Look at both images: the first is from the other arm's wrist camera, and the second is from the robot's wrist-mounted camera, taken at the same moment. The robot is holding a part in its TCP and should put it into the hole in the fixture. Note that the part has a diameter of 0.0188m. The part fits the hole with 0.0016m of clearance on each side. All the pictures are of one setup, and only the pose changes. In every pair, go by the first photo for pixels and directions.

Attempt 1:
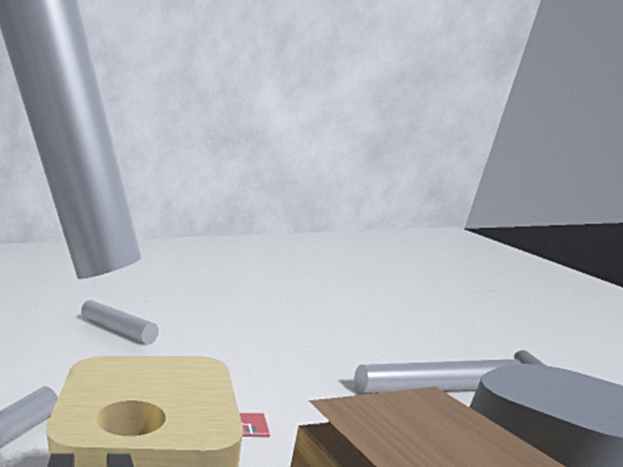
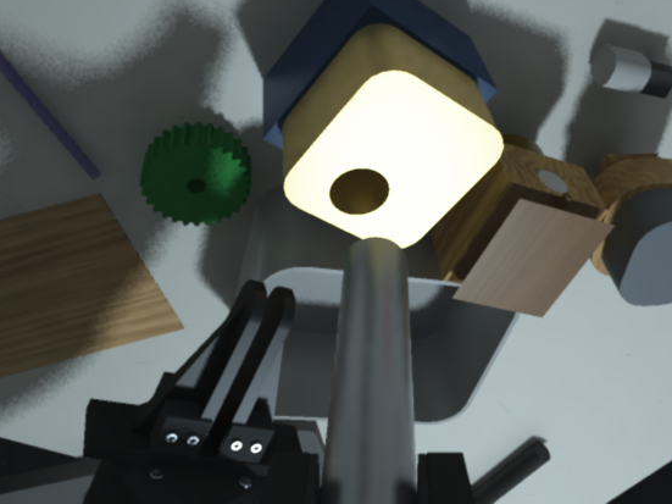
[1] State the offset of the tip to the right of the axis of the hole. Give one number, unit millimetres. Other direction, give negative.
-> -5
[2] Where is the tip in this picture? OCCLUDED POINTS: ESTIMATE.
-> (109, 267)
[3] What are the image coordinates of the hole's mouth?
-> (130, 417)
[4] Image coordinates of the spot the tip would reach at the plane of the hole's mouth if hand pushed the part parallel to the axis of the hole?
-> (115, 405)

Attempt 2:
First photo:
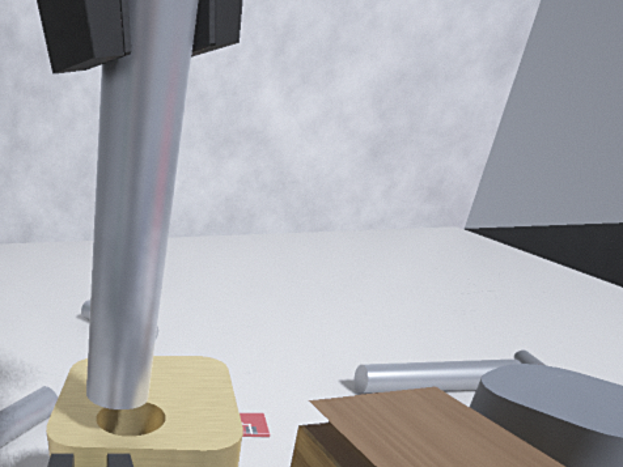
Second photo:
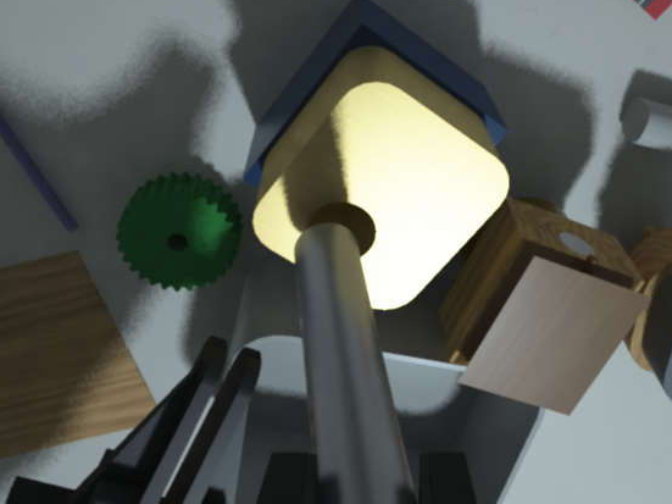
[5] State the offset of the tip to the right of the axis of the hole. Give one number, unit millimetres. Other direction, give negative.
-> -4
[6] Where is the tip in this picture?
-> (117, 394)
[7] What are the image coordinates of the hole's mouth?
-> (130, 417)
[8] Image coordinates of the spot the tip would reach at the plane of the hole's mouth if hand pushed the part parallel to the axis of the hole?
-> (118, 421)

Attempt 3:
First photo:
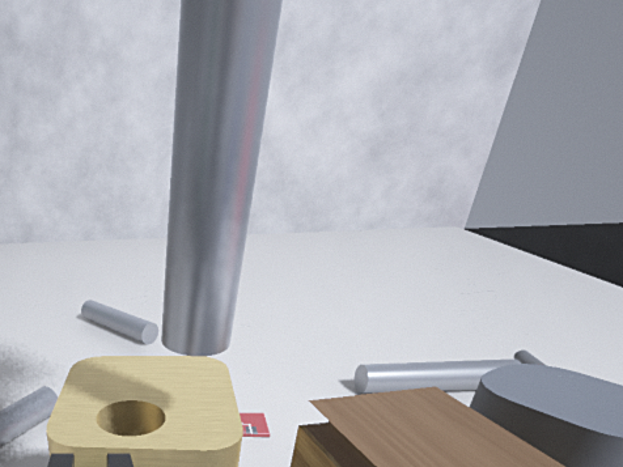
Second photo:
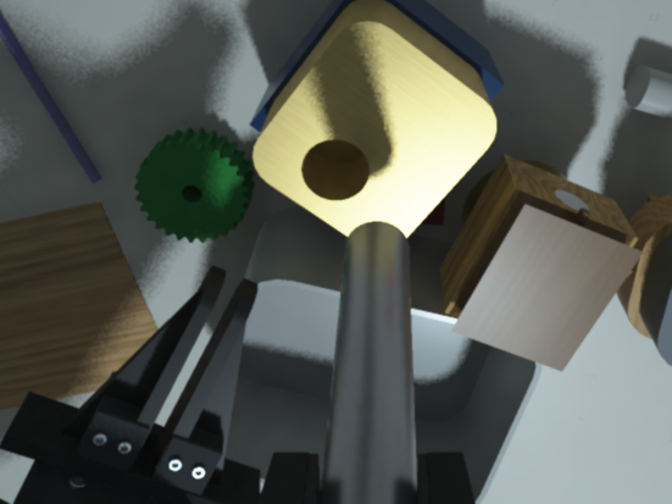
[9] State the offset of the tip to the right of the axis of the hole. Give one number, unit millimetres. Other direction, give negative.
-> 19
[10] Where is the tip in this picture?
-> (195, 340)
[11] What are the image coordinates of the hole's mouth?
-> (130, 417)
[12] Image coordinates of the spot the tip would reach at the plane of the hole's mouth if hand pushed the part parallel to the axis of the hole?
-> (190, 420)

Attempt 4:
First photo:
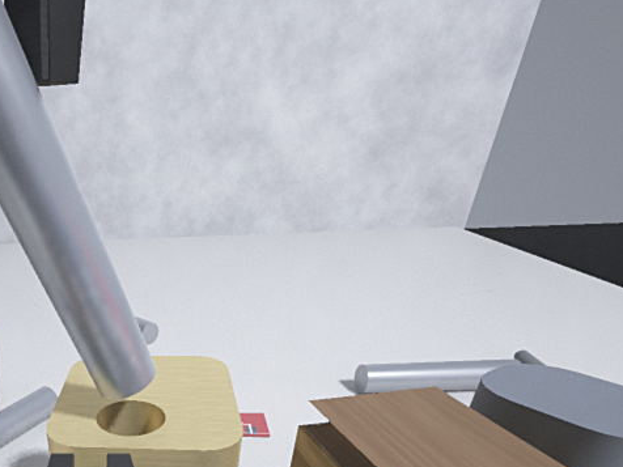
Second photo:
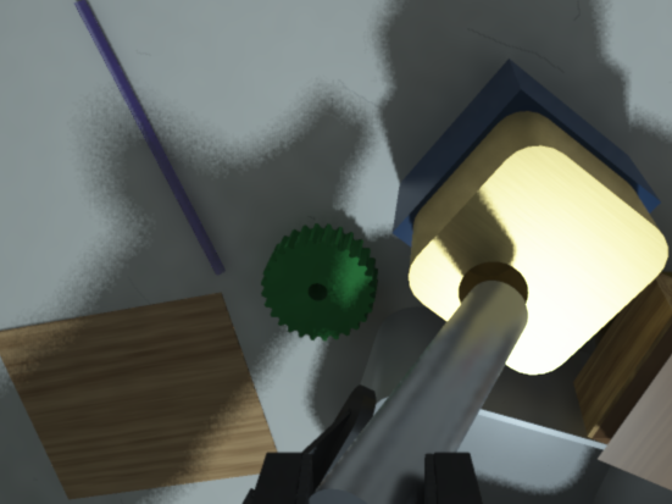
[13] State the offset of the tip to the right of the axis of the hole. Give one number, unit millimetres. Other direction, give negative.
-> -1
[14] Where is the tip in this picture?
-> (126, 378)
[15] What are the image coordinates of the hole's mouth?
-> (130, 417)
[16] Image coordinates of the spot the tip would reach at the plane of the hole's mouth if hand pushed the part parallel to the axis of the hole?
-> (127, 414)
